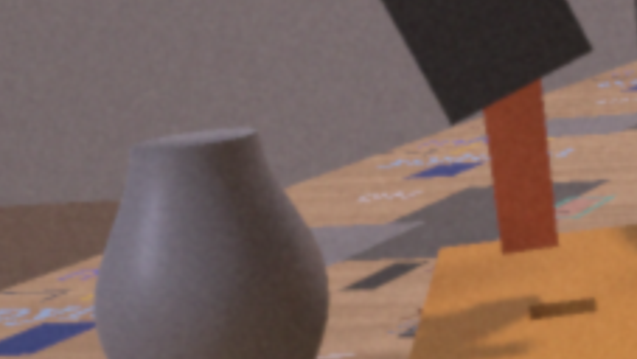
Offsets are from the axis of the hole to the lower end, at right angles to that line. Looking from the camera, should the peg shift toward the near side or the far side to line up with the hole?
Near side
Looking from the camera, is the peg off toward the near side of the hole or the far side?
Far side
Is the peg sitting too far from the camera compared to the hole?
Yes
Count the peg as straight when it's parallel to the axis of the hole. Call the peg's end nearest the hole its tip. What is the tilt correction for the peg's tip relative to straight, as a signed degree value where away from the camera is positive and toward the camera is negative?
-30°
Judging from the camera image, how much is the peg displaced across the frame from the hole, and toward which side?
3.9 mm toward the left
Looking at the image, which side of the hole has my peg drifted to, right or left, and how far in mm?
Left, 3.9 mm
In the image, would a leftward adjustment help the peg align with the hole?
No
